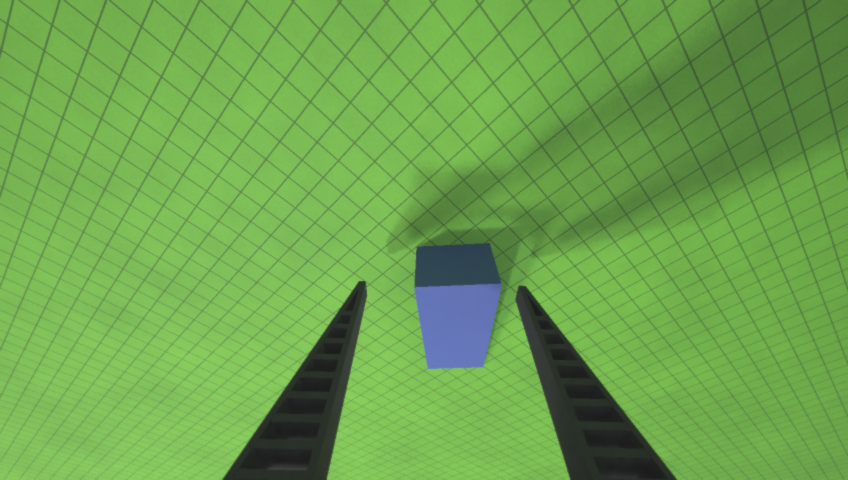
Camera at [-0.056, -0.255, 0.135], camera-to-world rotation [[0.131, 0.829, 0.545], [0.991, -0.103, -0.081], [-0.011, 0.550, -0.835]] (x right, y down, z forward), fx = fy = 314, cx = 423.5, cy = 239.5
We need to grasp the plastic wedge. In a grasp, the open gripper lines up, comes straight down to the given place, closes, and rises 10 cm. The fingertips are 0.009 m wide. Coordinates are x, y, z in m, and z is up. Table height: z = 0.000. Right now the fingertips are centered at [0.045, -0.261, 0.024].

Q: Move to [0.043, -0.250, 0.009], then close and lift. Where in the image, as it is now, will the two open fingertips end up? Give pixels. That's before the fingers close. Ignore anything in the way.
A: [391, 261] and [531, 266]

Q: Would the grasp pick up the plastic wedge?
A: Yes

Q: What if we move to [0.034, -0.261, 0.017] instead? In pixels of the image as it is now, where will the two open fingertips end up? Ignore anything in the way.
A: [363, 260] and [514, 264]

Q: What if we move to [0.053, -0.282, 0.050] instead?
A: [313, 347] and [481, 351]

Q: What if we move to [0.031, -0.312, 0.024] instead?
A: [250, 274] and [405, 278]
